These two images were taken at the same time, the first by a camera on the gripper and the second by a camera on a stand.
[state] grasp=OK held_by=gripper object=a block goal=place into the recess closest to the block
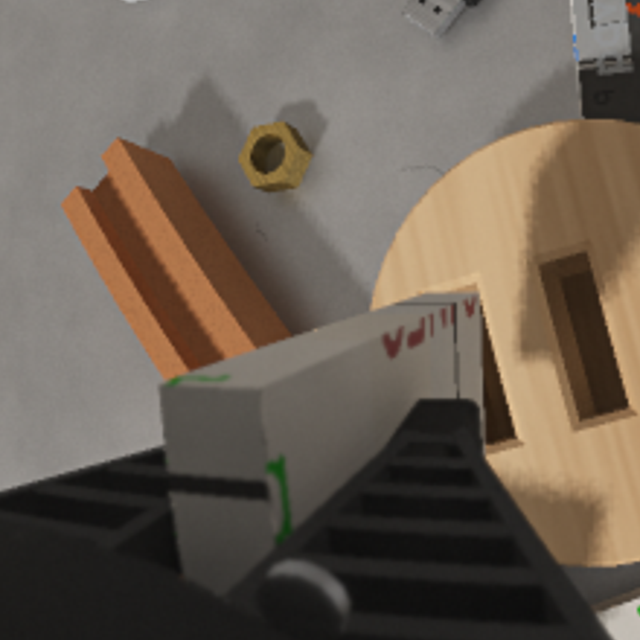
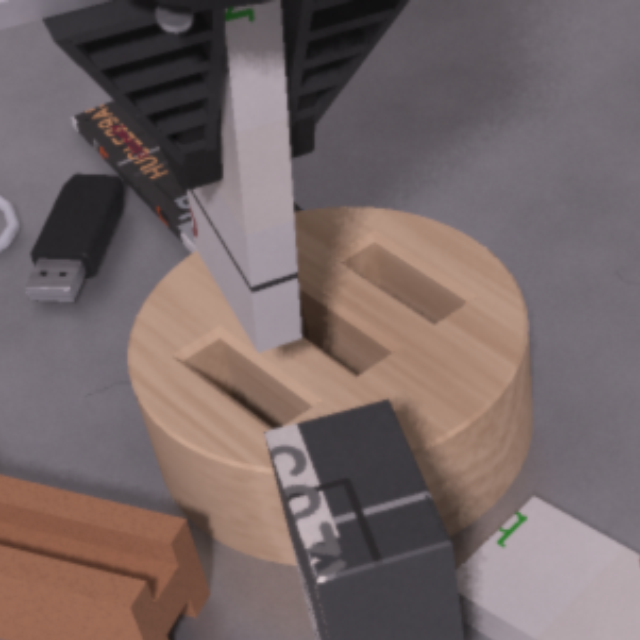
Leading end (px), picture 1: [455, 385]
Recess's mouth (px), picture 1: [470, 366]
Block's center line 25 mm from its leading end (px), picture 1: [416, 418]
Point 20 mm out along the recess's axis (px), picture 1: [440, 366]
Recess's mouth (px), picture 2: [245, 377]
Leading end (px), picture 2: [247, 292]
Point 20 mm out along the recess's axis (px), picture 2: [227, 307]
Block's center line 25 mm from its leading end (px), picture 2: [238, 203]
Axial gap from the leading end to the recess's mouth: 24.4 mm
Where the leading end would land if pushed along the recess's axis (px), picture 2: [268, 379]
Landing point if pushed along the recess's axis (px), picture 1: [489, 382]
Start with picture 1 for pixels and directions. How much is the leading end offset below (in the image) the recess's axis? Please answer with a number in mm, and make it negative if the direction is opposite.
3.1
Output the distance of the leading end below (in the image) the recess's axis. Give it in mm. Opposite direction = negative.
3.1
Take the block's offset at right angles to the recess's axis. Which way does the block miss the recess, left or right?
right
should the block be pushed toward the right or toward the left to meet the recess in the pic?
toward the left
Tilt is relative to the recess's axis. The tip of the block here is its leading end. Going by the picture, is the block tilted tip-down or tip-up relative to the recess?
tip-up
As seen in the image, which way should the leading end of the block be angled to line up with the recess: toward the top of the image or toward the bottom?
bottom
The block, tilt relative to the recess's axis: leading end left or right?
Left
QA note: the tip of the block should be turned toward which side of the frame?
Right
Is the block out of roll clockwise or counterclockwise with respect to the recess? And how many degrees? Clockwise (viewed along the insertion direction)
Clockwise, 16°
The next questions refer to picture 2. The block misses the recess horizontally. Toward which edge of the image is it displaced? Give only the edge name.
right
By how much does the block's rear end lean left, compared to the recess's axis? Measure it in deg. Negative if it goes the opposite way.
-5
